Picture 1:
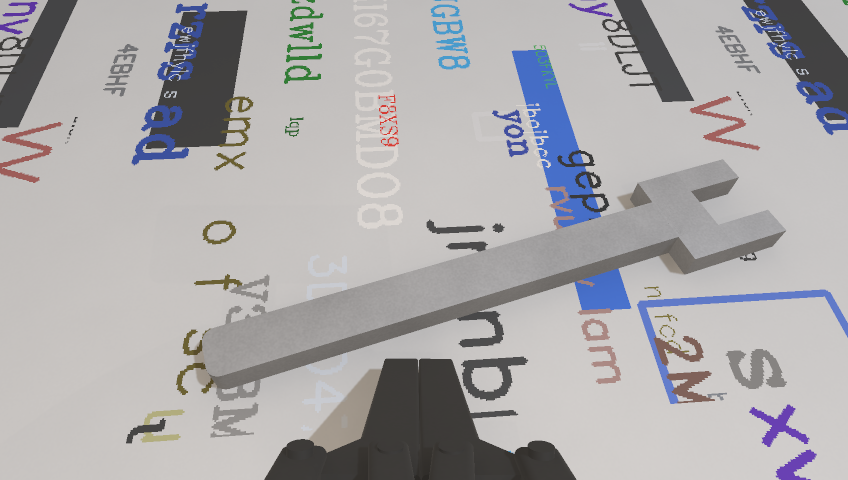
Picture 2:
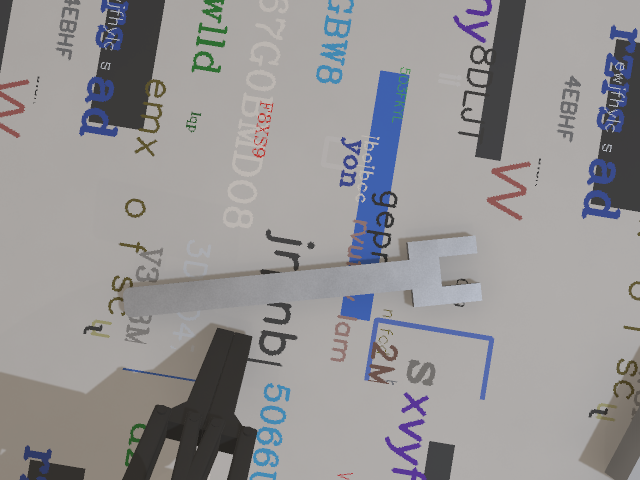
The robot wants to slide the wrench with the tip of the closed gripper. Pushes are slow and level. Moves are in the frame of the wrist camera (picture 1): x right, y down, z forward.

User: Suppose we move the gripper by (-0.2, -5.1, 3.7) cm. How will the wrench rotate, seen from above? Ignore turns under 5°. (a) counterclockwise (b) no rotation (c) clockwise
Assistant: c

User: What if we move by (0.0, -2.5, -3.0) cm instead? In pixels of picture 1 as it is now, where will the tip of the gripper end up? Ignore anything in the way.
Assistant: (416, 301)

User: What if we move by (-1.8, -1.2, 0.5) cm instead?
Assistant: (355, 334)

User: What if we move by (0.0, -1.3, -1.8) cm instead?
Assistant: (417, 346)
